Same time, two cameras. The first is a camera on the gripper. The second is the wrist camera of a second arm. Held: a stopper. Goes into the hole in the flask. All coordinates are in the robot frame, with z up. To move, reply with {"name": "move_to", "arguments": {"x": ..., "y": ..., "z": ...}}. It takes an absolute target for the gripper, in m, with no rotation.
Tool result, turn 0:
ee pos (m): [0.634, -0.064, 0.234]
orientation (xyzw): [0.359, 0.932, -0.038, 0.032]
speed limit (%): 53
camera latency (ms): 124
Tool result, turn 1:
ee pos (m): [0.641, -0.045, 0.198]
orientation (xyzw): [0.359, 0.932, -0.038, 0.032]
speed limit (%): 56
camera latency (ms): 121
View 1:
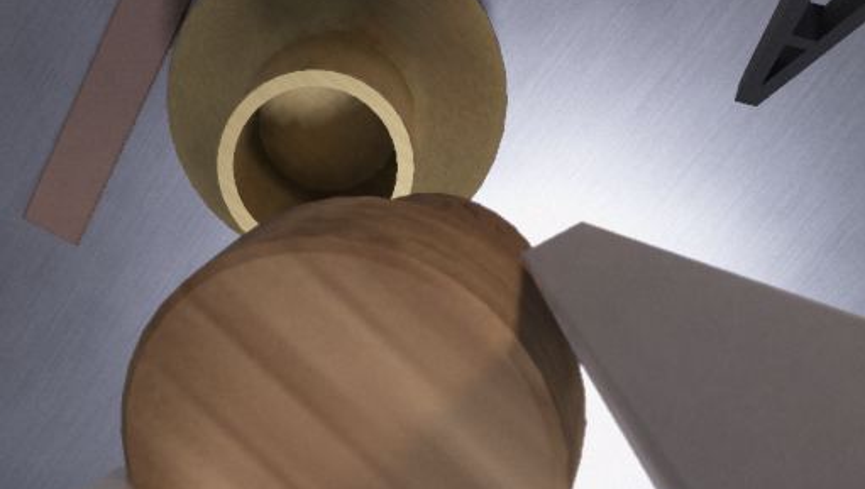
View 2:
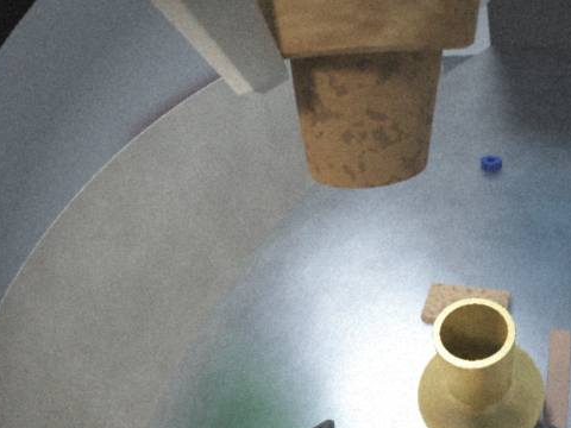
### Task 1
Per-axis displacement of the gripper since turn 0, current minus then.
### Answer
[0.007, 0.019, -0.036]
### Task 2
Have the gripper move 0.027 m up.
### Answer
{"name": "move_to", "arguments": {"x": 0.641, "y": -0.045, "z": 0.225}}
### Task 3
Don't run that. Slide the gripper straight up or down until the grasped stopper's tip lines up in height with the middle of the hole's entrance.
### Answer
{"name": "move_to", "arguments": {"x": 0.641, "y": -0.045, "z": 0.117}}
